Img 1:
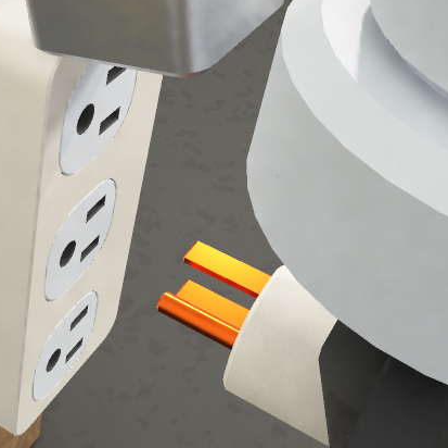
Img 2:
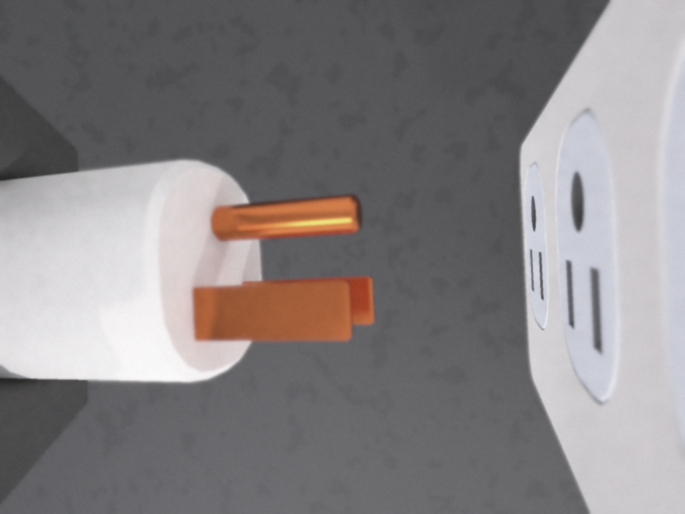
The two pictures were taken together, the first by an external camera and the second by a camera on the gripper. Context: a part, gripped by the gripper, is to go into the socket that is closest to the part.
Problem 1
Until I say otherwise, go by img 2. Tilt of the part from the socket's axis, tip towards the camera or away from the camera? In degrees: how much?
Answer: 0 degrees
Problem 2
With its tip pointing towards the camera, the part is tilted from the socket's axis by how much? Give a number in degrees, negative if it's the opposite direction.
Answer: 0
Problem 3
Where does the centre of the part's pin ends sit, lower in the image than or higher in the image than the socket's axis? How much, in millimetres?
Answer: Higher, 0.4 mm
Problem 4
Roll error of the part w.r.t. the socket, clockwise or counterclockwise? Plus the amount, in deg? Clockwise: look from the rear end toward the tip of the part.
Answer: Counterclockwise, 3 degrees
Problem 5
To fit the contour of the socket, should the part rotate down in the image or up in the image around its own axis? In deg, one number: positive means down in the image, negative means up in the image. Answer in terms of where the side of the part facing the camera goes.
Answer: 3
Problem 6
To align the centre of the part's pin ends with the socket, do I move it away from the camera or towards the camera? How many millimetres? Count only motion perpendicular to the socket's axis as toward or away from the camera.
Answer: Away, 1.6 mm
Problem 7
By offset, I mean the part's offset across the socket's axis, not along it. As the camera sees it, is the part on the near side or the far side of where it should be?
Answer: the near side
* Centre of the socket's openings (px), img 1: [81, 240]
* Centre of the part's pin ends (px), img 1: [174, 284]
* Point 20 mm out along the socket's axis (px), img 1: [156, 278]
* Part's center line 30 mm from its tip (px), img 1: [302, 349]
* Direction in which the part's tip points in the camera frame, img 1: [-0.82, -0.41, 0.41]
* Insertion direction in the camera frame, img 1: [-0.82, -0.41, 0.41]
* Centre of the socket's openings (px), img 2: [579, 255]
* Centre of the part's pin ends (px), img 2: [361, 261]
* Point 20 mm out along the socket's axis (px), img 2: [400, 263]
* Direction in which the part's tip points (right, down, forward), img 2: [0.97, -0.05, -0.26]
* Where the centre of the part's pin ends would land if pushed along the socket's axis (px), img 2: [582, 251]
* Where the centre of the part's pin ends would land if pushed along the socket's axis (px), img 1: [80, 236]
